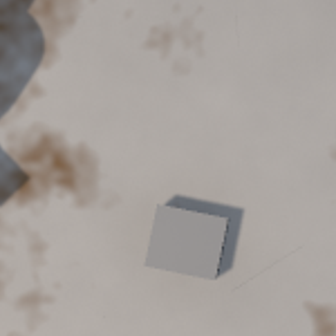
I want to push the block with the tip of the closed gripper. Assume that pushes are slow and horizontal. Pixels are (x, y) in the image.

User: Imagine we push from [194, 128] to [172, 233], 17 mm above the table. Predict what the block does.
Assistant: It slides, and turns counterclockwise by about 25° (seen from above).
